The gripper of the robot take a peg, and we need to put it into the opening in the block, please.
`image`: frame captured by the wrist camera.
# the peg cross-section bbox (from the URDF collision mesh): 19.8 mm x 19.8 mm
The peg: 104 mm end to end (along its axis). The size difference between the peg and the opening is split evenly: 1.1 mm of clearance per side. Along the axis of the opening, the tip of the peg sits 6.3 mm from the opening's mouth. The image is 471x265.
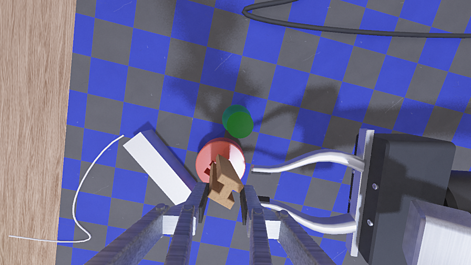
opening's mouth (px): [214, 170]
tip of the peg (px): [220, 163]
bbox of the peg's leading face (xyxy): [212, 154, 228, 172]
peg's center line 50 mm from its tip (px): [222, 172]
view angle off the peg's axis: 12°
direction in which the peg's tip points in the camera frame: [-0.14, 0.00, 0.99]
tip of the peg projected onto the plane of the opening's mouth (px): [220, 161]
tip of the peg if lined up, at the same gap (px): [213, 172]
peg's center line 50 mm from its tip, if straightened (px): [217, 179]
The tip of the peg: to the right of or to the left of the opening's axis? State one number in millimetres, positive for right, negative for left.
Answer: +6.0
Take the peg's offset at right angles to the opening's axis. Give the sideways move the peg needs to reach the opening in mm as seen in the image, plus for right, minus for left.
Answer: -6.0 mm
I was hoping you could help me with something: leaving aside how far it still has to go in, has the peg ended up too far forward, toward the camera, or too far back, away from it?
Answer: forward
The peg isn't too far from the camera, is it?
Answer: No, it isn't.
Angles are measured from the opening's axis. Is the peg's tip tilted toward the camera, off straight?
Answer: No.
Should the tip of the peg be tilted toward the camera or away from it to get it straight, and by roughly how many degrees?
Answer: Toward the camera, 9°
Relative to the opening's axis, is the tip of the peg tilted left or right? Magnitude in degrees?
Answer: left, 4°
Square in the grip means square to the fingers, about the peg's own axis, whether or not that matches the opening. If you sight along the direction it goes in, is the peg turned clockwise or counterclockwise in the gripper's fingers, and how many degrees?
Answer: Clockwise, 28 degrees
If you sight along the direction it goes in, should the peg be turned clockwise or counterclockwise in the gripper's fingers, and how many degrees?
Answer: Counterclockwise, 28 degrees
